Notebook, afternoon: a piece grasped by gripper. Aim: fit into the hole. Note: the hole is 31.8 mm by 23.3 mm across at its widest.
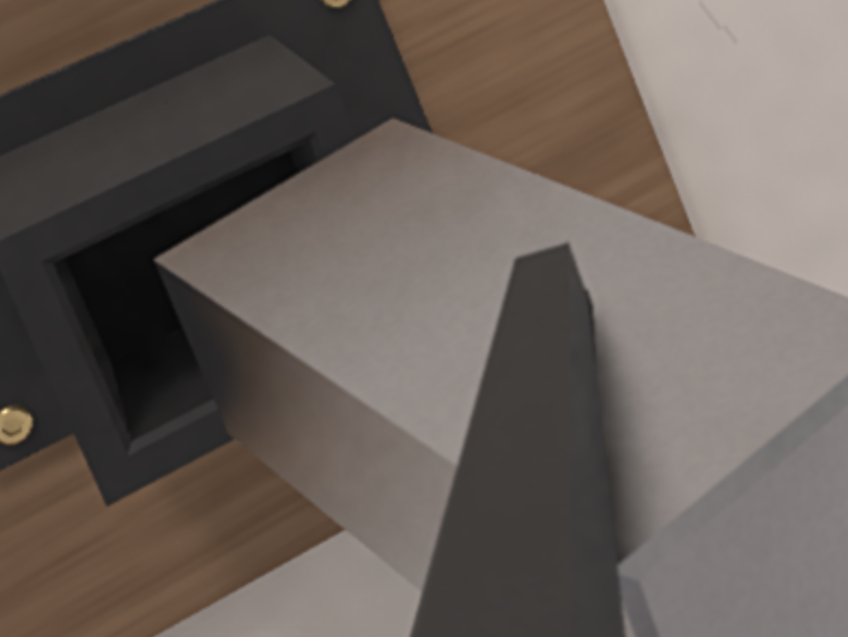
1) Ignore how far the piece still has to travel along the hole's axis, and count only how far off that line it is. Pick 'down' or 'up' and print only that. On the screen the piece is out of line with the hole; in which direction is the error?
up

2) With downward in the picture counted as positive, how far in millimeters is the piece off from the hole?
-3.8 mm

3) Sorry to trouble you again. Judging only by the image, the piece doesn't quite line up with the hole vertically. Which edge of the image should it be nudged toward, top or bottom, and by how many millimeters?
Bottom, 3.8 mm

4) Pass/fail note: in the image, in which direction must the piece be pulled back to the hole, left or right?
Left

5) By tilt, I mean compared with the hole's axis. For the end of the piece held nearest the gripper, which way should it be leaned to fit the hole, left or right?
left

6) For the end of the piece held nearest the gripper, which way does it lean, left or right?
right

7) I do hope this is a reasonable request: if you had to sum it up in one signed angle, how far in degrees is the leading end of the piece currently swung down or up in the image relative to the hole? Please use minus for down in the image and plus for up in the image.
+3°

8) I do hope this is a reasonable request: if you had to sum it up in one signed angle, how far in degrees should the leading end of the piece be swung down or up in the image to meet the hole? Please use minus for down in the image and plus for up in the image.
-3°

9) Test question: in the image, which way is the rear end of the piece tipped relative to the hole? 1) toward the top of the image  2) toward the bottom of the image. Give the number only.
2
